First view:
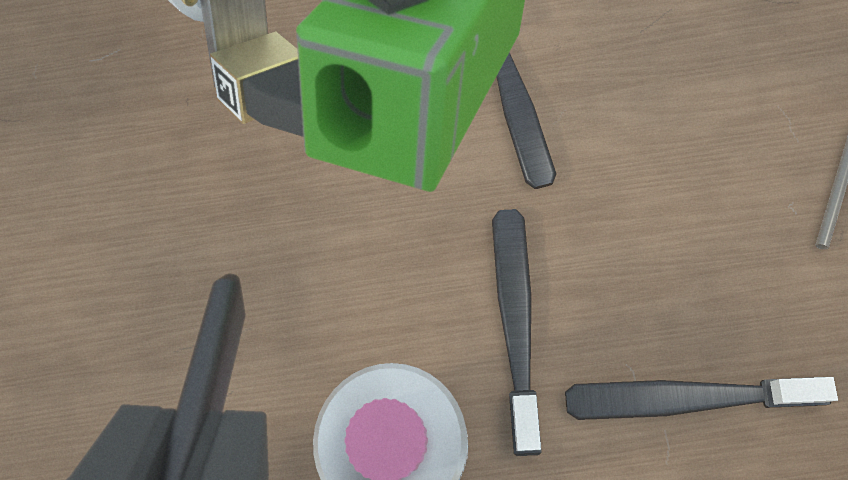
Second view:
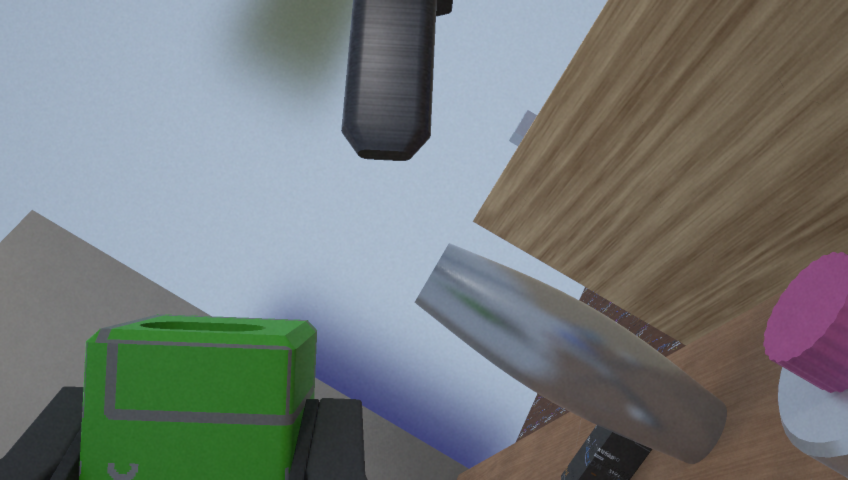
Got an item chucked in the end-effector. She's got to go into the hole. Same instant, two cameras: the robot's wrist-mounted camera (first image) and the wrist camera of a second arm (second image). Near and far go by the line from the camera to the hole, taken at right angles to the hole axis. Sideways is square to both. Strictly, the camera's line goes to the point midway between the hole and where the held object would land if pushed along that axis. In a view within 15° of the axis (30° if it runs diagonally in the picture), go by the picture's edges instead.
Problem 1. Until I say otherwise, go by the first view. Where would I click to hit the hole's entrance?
(343, 109)
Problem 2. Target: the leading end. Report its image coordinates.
(233, 286)
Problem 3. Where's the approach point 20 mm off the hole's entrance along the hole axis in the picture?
(300, 165)
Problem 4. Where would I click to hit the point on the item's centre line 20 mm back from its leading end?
(212, 364)
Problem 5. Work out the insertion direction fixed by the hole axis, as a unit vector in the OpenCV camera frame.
[0.34, -0.66, 0.67]
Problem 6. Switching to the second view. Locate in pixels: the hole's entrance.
(203, 326)
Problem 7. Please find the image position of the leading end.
(384, 155)
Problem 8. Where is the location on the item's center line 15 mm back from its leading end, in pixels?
(389, 75)
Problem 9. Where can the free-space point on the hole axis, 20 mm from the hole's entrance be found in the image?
(209, 213)
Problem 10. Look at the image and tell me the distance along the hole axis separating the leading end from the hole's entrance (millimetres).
30.0 mm
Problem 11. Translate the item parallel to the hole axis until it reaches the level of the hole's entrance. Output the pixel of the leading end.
(376, 342)
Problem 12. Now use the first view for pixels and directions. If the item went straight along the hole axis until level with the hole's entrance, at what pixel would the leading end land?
(296, 200)
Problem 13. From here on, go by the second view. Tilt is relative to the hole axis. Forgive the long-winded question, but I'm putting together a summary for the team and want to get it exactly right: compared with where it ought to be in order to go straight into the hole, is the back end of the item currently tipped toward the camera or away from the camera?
Away
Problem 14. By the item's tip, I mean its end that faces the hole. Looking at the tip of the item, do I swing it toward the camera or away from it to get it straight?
Away
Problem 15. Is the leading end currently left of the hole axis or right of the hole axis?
right
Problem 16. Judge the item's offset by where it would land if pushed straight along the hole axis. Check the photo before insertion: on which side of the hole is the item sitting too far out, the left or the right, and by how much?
The right, 28.7 mm
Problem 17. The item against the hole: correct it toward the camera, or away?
away
